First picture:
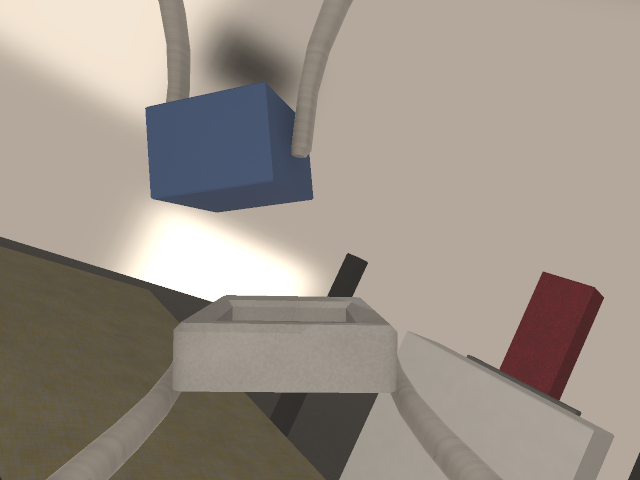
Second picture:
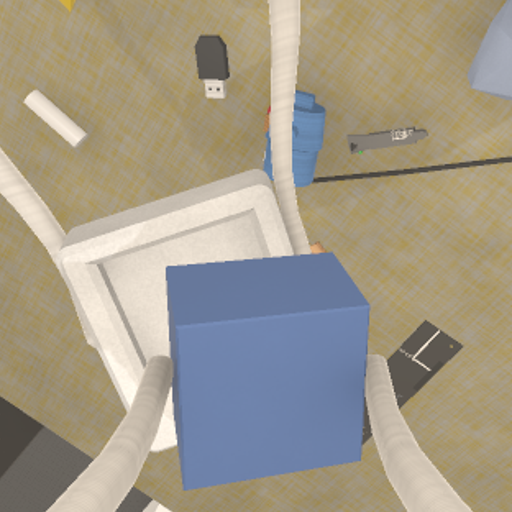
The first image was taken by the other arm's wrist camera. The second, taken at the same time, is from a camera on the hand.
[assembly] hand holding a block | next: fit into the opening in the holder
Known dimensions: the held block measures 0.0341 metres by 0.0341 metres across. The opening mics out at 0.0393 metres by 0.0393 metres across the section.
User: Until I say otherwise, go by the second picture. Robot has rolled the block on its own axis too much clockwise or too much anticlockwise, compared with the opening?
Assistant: clockwise
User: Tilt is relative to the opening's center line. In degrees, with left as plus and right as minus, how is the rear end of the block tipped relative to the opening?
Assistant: -7°
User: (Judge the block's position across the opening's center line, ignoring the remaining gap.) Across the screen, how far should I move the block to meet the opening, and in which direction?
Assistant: 11.7 mm to the left
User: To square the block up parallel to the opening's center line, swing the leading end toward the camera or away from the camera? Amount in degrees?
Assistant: Away, 1 degree
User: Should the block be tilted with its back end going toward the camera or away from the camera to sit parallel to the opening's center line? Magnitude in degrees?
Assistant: Toward, 1 degree
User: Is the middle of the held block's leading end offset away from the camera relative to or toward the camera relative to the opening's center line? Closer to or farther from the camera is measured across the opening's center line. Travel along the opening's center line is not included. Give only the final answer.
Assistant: Toward
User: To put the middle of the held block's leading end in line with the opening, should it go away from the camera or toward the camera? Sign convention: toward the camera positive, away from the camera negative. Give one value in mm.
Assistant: -10.4
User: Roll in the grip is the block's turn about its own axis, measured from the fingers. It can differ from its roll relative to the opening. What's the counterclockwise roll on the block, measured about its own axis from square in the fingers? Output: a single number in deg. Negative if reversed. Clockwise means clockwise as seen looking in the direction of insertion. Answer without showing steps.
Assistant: 0
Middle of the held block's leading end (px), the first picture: (240, 199)
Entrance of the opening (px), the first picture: (287, 309)
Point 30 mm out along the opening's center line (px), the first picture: (290, 210)
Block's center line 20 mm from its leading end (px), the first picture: (234, 131)
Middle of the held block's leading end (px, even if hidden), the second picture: (251, 332)
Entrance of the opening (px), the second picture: (199, 309)
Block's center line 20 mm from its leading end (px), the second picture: (270, 385)
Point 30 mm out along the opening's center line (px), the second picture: (198, 373)
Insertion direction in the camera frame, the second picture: [-0.16, -0.33, 0.93]
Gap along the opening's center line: 32.3 mm
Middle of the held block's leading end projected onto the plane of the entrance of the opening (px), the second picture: (244, 270)
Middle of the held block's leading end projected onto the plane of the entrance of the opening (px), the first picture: (237, 312)
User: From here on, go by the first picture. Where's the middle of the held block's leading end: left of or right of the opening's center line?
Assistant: Left
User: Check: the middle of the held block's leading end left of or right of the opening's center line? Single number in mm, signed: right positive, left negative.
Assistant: -14.7
